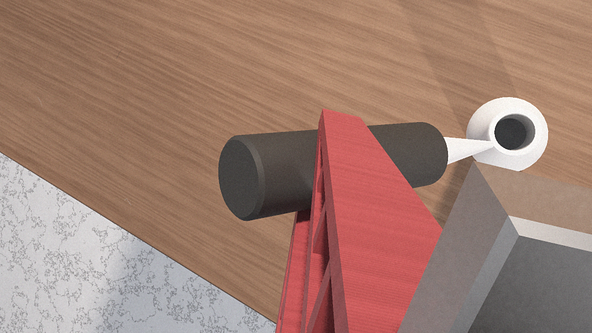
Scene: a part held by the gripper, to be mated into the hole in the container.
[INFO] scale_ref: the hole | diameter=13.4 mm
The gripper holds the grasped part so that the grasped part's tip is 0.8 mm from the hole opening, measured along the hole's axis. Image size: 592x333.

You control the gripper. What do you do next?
Tilt the part's rear end 32° to the right and 4° toward the top of the picture, pivoting on its tip. Shift the part 7.8 mm to the right and 4.5 mm toward the top of the picture. Then guide it straight in.

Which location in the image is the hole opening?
(514, 131)

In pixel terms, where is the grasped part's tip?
(490, 144)

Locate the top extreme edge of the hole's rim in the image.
(514, 113)

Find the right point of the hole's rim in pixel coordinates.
(535, 131)

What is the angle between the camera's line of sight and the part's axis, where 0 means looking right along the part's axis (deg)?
31°

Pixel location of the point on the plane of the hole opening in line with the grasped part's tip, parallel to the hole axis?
(490, 144)

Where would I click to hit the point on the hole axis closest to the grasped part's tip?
(514, 131)
